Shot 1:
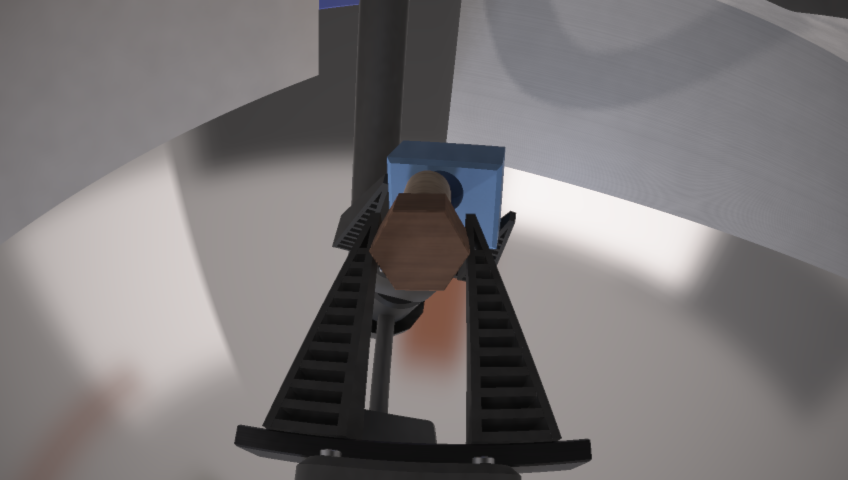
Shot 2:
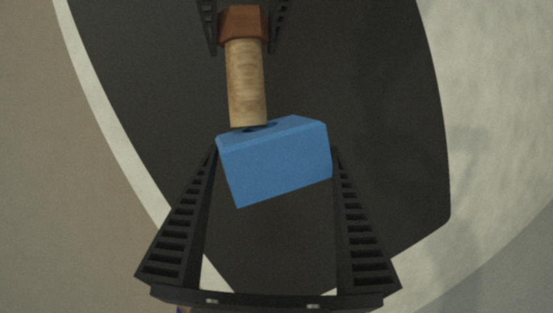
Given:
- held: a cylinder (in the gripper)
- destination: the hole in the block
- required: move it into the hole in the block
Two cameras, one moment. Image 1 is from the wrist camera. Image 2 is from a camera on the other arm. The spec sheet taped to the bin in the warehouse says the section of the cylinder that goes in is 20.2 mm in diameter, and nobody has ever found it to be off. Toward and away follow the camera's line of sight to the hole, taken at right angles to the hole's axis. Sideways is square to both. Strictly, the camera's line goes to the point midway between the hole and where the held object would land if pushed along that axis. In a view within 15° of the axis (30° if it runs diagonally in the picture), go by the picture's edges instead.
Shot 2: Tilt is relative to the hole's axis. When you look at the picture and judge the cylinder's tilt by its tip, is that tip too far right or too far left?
The tip is too far left.
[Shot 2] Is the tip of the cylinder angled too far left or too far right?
Too far left
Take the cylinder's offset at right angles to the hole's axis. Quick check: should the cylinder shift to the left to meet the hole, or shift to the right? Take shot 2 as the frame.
It should shift to the right.
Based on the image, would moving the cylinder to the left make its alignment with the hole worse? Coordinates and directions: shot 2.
Yes
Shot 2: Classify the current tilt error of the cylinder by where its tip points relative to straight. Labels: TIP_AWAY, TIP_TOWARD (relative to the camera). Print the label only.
TIP_TOWARD
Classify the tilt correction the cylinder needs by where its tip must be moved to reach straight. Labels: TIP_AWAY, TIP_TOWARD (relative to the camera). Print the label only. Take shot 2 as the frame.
TIP_AWAY
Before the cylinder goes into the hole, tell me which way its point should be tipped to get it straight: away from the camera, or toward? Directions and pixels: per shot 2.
Away
